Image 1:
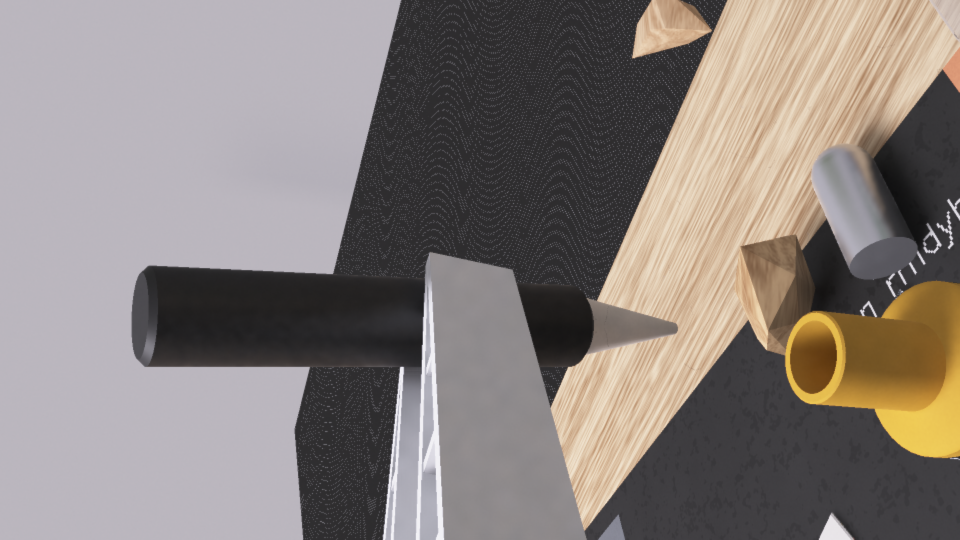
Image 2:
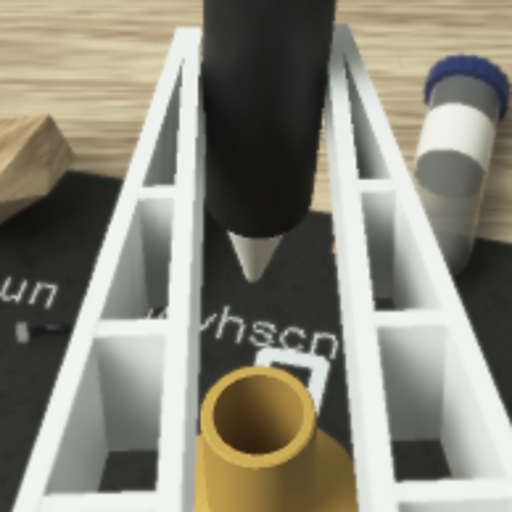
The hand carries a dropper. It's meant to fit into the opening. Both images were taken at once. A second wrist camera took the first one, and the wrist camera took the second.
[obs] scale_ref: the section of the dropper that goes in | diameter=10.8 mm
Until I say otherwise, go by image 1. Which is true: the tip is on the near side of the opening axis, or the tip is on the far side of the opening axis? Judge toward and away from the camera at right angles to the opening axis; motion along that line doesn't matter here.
far side

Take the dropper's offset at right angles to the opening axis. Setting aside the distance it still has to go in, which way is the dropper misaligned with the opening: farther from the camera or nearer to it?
Farther

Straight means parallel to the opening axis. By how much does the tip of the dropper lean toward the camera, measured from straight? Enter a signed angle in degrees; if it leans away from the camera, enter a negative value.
-10°

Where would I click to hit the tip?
(674,328)

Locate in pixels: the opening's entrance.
(812,357)

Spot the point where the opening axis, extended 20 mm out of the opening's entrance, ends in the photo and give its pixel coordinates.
(721,348)

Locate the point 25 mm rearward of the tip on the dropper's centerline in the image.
(560,325)

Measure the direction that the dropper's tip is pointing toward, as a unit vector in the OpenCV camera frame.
[0.87, 0.05, 0.48]

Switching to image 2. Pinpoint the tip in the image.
(253,274)

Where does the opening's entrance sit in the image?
(258,413)

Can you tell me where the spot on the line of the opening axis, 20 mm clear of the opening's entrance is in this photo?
(255,336)

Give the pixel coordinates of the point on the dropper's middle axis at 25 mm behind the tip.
(258,183)

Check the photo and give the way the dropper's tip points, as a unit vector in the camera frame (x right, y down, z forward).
[-0.05, 0.61, 0.79]

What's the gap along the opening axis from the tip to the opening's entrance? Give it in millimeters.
27.6 mm

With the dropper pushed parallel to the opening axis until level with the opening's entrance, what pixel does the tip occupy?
(257,385)

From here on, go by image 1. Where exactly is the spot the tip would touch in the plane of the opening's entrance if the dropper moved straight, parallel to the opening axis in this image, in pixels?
(800,341)
